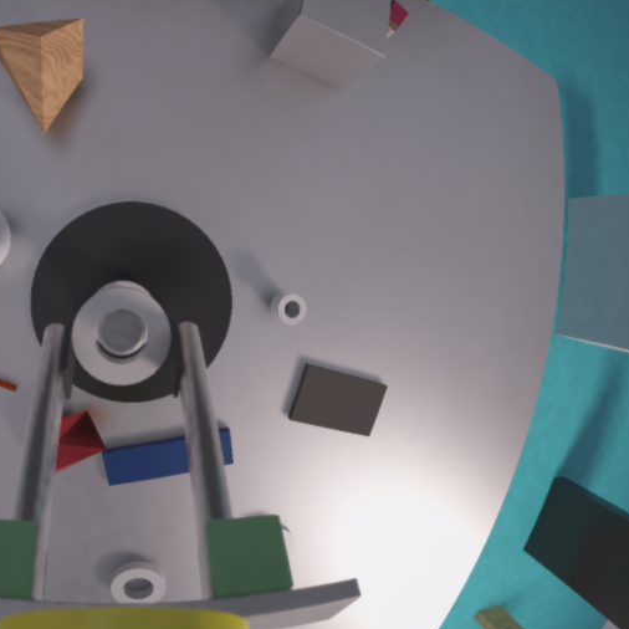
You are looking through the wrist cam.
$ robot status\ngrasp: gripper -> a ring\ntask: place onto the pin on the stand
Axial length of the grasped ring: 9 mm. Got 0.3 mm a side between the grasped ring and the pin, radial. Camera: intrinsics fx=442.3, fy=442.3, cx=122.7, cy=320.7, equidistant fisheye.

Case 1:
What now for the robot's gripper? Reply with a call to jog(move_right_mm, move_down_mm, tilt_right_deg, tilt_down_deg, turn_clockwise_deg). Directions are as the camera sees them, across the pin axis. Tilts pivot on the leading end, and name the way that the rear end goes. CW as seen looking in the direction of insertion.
jog(0.0, 0.0, 0, 0, 0)
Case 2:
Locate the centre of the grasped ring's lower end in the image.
(121, 333)
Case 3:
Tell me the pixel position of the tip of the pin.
(121, 331)
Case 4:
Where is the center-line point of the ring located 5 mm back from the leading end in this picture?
(121, 335)
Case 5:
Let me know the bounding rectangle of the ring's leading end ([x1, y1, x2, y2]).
[74, 286, 168, 379]
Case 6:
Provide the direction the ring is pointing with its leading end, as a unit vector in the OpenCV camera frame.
[0.00, -0.13, 0.99]
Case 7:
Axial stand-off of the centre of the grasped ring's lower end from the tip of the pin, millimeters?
Can't tell exactly from nearly end-on: roughly 0 to 17 mm. A side view would help.
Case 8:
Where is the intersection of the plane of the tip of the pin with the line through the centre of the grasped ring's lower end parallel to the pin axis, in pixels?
(121, 331)
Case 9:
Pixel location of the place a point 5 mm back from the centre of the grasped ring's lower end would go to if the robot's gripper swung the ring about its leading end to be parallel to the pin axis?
(121, 335)
